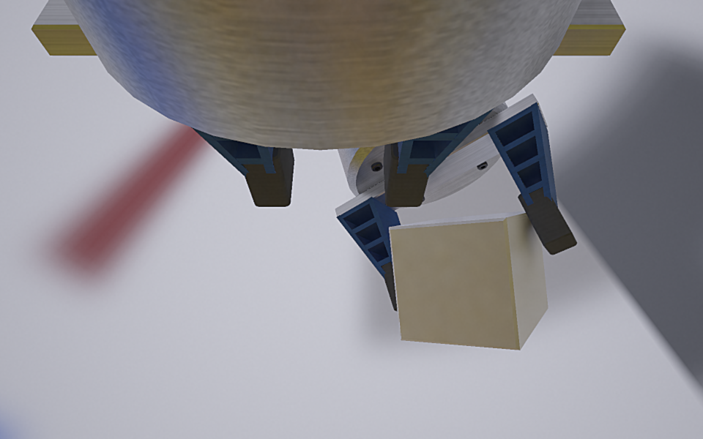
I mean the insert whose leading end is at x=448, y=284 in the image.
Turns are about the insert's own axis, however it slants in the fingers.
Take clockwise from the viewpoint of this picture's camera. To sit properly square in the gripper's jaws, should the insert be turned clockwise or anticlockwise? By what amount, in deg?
22° anticlockwise
